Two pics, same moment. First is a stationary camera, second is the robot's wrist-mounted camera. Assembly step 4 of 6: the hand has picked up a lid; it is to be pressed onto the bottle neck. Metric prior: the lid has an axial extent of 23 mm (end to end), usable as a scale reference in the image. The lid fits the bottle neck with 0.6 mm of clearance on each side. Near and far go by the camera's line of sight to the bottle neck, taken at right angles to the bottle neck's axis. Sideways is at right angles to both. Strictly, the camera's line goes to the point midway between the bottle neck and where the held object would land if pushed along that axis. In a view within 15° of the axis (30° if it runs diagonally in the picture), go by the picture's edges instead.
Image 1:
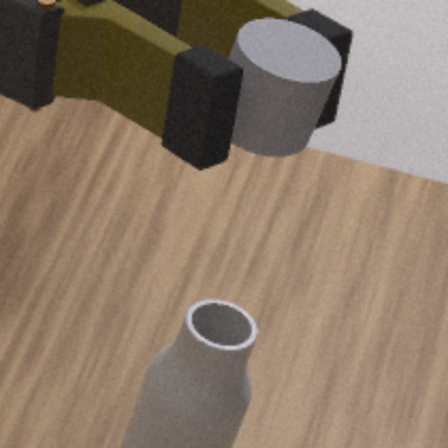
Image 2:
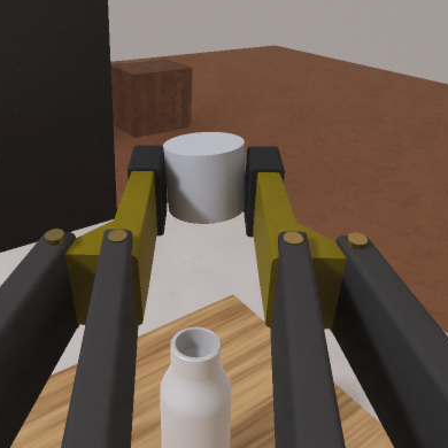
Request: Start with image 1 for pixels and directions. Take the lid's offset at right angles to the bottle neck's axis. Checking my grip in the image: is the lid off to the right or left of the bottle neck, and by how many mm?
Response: Left, 9 mm
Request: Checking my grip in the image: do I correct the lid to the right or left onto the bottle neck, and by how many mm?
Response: Right, 9 mm
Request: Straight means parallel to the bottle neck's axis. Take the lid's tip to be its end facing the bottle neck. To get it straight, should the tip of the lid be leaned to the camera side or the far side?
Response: Lean it 3° to the far side.
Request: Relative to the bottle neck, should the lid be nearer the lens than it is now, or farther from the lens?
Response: Nearer
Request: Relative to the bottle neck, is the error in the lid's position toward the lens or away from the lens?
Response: Away from the lens
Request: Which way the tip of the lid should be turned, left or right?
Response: It should be turned to the right.
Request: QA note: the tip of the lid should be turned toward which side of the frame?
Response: Right
